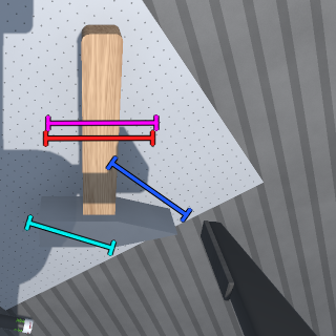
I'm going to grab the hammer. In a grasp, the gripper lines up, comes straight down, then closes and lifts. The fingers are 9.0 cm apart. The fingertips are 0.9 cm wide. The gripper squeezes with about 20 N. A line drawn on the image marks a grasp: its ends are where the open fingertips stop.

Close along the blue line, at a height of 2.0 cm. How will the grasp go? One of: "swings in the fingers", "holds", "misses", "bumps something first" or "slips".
bumps something first
